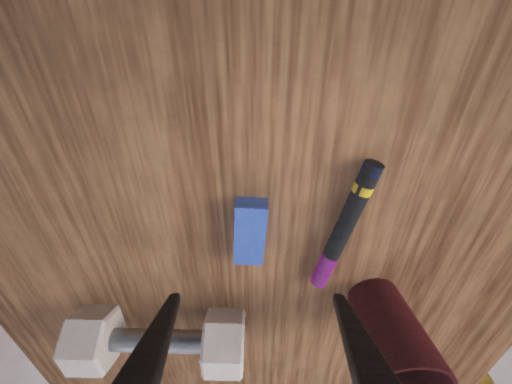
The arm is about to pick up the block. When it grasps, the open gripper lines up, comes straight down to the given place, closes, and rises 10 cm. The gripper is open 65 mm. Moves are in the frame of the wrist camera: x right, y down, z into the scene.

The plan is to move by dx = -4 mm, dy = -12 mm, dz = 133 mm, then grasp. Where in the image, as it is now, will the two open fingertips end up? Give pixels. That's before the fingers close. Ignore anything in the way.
(215, 228) and (289, 228)

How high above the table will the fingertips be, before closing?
11 mm

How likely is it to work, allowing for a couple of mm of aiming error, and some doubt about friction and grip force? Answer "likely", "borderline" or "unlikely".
likely

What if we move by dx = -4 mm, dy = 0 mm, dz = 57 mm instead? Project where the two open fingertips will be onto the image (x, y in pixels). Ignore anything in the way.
(196, 263) and (301, 264)

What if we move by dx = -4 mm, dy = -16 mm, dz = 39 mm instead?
(190, 242) and (306, 243)

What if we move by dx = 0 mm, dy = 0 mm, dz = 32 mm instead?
(195, 274) and (317, 275)

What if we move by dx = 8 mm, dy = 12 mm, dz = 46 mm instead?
(214, 287) and (326, 288)
